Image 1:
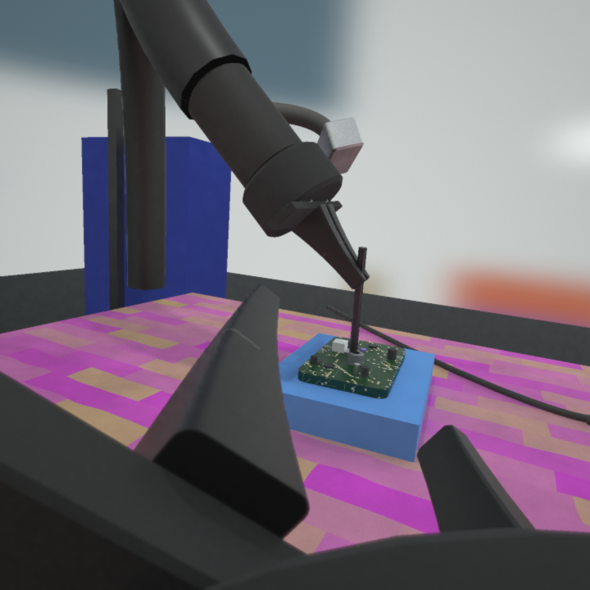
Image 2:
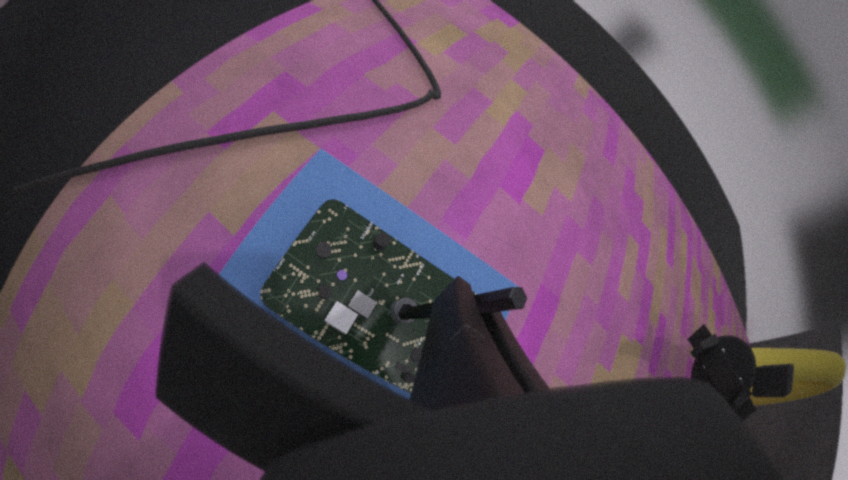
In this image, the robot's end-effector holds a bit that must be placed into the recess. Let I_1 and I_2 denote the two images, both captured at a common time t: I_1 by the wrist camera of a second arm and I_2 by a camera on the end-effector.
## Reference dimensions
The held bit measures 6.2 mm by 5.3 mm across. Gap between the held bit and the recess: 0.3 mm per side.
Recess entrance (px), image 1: [356, 352]
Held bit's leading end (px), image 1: [353, 351]
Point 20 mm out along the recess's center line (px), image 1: [358, 326]
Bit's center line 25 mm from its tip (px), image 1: [356, 319]
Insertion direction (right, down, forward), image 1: [-0.07, 0.98, 0.19]
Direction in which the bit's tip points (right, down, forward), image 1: [-0.05, 0.97, 0.24]
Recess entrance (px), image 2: [406, 310]
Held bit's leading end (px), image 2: [403, 313]
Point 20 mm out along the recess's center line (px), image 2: [422, 306]
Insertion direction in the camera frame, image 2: [-0.37, 0.29, 0.88]
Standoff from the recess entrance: 0.0003 m
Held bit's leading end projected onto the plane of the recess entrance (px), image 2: [403, 314]
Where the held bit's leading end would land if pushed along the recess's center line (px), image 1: [353, 351]
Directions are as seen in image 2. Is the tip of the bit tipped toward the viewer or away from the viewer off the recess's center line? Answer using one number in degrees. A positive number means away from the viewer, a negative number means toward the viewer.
-2
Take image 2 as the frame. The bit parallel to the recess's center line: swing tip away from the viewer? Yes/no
Yes
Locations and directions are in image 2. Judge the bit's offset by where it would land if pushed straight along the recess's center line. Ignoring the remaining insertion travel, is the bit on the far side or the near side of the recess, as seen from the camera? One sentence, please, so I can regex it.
It is on the near side.
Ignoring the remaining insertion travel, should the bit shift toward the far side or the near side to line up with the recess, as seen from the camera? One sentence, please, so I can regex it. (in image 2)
It should shift toward the far side.
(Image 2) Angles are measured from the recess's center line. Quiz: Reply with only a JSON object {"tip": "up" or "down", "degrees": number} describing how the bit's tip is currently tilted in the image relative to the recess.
{"tip": "up", "degrees": 2}
